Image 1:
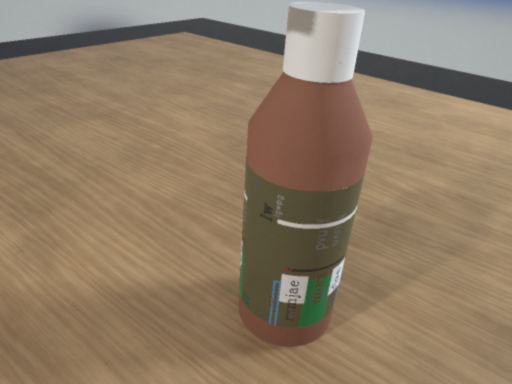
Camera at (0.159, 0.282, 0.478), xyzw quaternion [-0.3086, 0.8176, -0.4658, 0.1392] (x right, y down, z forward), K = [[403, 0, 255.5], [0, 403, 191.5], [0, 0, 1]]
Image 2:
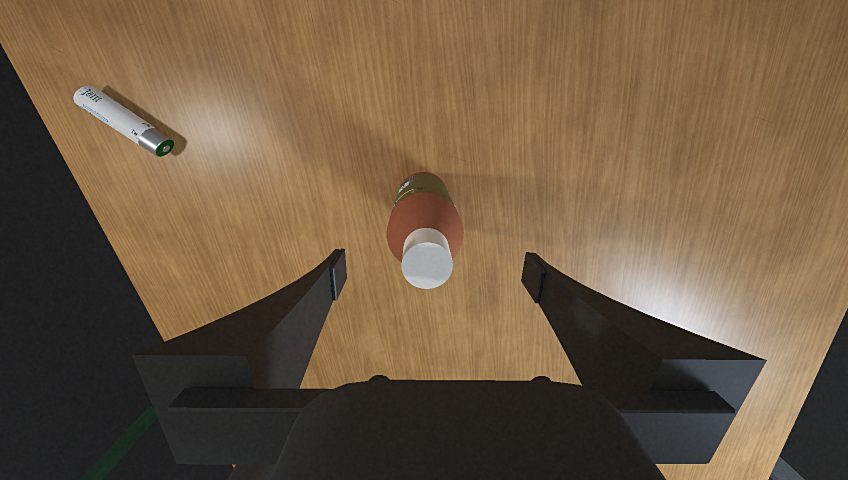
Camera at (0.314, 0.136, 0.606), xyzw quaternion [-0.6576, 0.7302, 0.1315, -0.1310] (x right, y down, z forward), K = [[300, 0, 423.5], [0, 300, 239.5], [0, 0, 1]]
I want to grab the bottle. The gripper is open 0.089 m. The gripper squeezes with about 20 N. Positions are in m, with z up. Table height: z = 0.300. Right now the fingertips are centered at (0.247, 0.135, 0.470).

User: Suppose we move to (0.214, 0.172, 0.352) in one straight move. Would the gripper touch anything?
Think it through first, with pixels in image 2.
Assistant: Path of the gripper's tip: (435, 265) to (390, 243)
Height above the table: 0.170 m to 0.052 m
After 0.102 m, a finger hits the bottle at (450, 238).
Answer: Yes.

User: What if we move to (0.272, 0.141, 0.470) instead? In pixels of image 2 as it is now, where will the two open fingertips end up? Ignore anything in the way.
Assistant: (323, 217) and (511, 221)

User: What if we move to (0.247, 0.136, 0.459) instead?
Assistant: (348, 254) and (514, 257)

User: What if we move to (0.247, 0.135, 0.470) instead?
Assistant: (346, 263) and (522, 266)

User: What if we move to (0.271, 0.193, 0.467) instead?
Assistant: (218, 228) and (402, 232)

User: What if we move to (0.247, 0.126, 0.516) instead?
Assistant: (342, 317) and (589, 320)

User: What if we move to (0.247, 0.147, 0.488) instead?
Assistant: (310, 283) and (509, 286)

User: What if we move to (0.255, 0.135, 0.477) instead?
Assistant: (339, 255) and (528, 258)

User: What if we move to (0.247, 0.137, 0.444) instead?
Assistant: (352, 244) and (504, 246)
